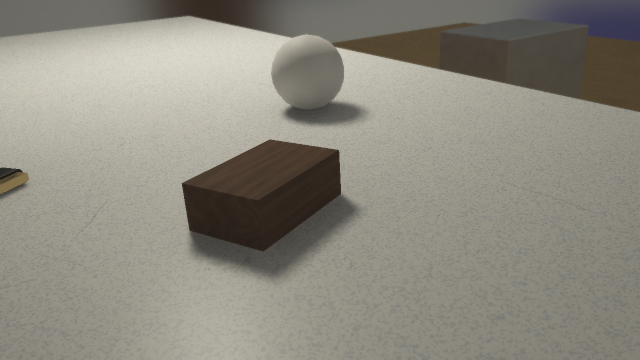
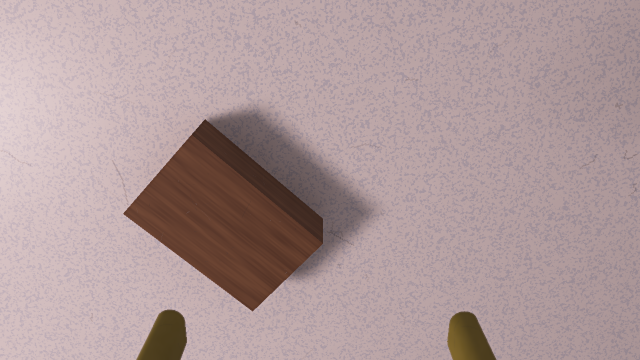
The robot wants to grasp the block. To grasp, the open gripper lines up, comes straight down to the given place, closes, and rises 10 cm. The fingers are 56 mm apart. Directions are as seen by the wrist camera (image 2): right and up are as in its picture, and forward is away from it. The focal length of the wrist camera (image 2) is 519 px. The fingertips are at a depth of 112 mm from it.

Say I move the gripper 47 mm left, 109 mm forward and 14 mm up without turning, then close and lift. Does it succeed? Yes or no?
No

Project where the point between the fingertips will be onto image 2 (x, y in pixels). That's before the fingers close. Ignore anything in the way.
[207, 221]

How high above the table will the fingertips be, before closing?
18 mm
